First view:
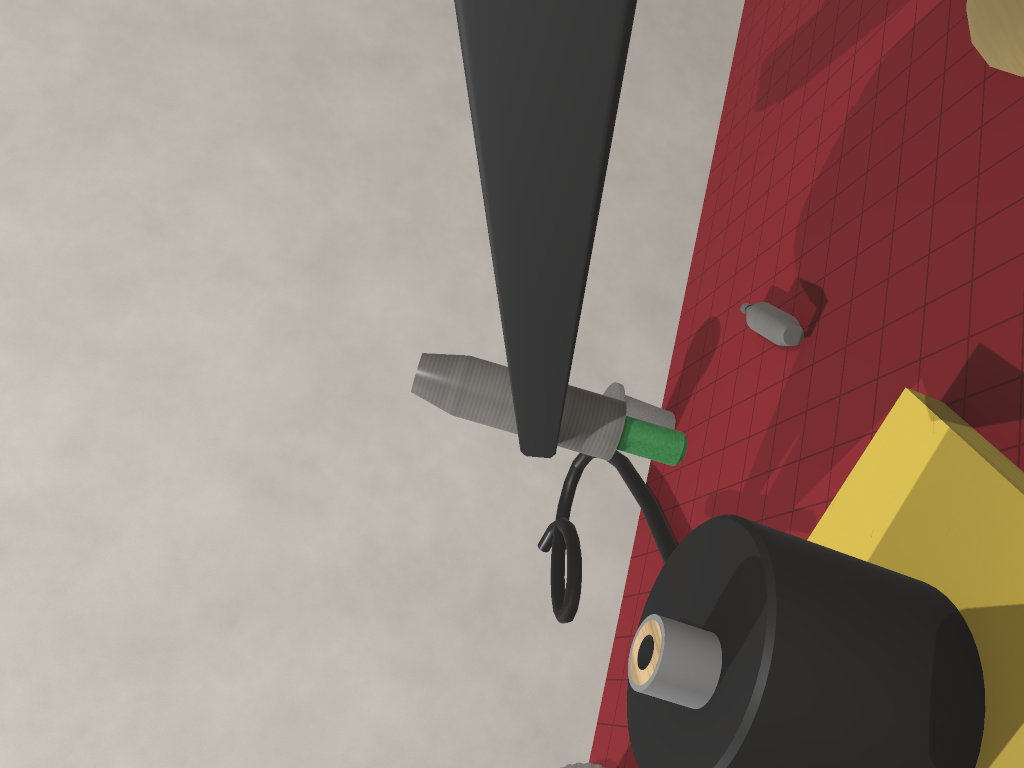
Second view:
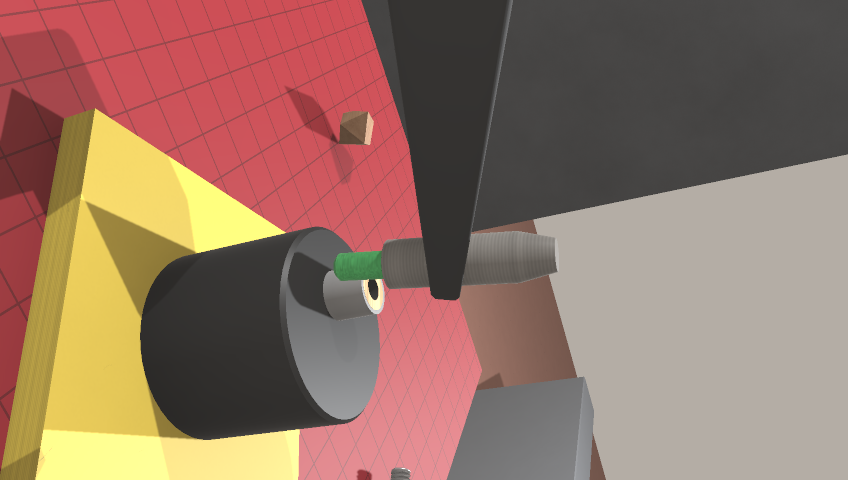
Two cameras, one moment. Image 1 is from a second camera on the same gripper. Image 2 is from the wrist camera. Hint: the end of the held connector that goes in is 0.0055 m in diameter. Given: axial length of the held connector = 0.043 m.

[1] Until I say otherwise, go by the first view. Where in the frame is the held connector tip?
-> (682, 450)
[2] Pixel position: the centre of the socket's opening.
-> (645, 652)
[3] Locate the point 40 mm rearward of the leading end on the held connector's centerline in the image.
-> (436, 378)
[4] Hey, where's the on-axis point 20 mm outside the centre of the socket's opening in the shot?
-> (533, 617)
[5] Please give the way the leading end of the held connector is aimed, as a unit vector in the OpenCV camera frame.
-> [0.96, 0.28, 0.07]
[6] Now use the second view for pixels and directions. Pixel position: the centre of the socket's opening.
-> (373, 288)
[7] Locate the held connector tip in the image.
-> (337, 267)
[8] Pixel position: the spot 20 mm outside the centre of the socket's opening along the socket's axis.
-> (449, 274)
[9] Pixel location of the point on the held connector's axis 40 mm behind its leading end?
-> (539, 255)
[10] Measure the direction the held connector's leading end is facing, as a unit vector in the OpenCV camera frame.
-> [-0.96, 0.06, 0.28]
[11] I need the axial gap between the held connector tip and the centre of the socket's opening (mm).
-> 8.2 mm
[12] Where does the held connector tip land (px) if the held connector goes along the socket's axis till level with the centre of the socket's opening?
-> (301, 274)
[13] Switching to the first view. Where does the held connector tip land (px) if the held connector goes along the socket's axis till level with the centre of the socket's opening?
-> (729, 467)
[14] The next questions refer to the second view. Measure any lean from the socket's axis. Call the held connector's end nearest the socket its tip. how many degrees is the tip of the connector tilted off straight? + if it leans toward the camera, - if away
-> +4°
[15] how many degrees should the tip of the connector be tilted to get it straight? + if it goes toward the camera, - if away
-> -4°
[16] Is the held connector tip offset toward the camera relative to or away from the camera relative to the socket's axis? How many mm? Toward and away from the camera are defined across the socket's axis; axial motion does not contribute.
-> toward, 33.0 mm
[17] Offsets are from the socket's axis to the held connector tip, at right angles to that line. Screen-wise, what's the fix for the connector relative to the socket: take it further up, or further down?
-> Take it further down on the screen.
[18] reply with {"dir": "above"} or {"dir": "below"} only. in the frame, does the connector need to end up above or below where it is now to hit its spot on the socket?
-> {"dir": "below"}
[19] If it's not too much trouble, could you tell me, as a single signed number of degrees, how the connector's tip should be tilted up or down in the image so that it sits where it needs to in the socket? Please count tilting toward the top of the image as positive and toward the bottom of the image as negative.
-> -7°
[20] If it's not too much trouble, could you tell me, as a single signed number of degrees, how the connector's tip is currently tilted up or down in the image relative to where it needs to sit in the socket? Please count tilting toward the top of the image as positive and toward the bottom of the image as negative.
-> +7°
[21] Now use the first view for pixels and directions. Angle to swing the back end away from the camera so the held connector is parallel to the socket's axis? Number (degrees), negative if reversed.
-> -8
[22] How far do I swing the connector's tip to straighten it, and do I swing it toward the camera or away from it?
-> 8°, away from the camera
